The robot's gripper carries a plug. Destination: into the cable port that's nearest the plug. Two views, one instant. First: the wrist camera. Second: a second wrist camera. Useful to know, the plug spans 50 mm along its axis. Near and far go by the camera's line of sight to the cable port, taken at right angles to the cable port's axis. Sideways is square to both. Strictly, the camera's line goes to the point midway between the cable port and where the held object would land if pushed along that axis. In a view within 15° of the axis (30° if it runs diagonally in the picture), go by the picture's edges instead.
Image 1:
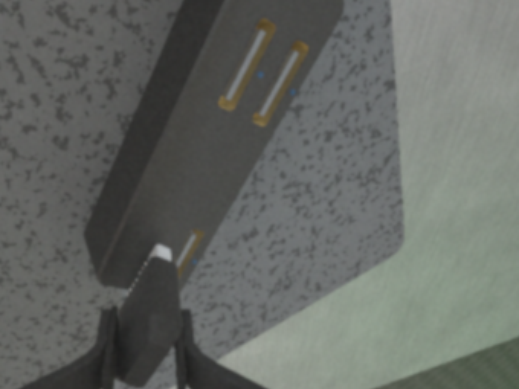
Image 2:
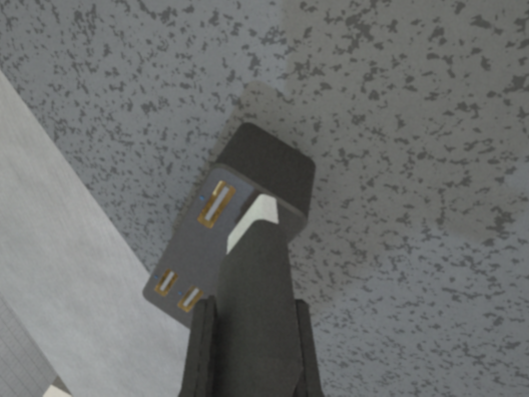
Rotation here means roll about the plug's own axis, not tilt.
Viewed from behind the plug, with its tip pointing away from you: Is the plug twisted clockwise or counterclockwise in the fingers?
Clockwise
